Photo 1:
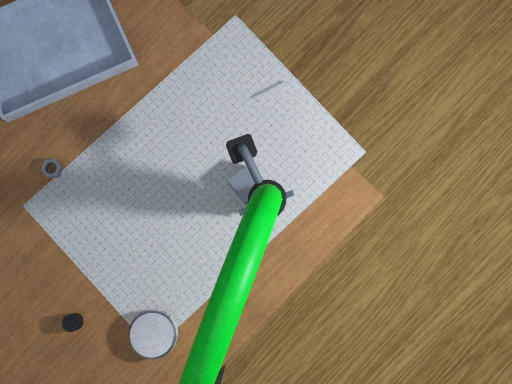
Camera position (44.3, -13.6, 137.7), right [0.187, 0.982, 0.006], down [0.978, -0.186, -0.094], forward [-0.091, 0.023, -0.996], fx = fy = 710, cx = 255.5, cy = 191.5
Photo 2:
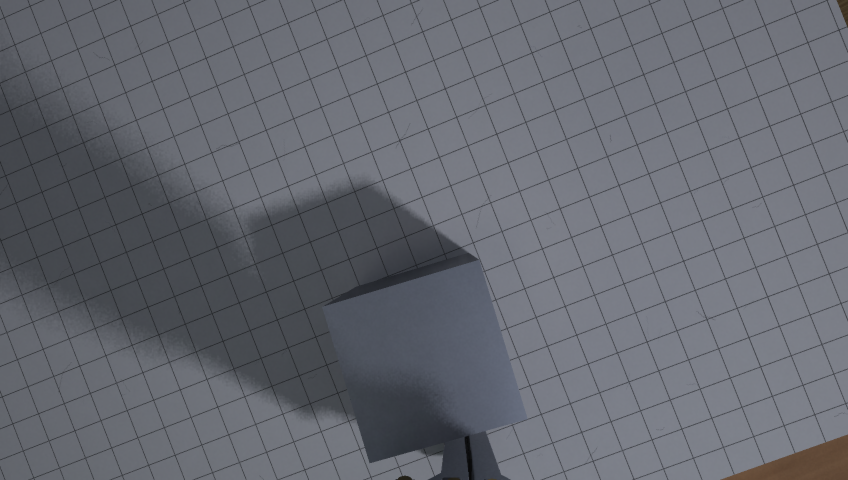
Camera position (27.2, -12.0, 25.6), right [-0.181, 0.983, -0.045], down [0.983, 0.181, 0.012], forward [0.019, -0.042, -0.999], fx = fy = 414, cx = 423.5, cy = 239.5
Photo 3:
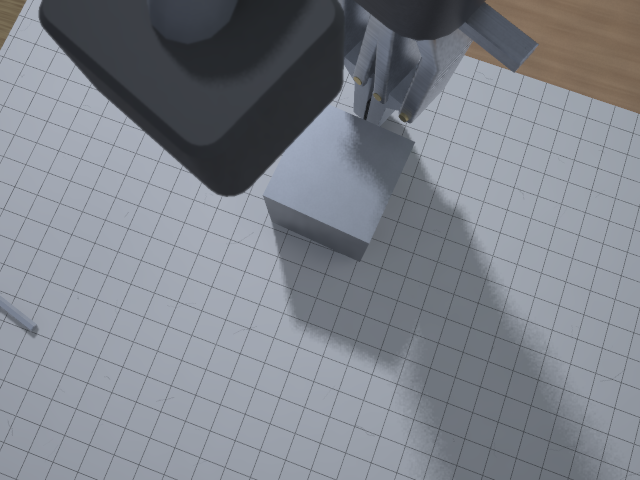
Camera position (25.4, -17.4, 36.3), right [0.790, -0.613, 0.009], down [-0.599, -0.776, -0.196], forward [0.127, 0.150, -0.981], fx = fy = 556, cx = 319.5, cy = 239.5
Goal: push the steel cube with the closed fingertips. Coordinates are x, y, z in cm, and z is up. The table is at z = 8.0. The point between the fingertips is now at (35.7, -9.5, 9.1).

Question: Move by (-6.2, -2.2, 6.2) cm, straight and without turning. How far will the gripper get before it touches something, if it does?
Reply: About 1.5 cm
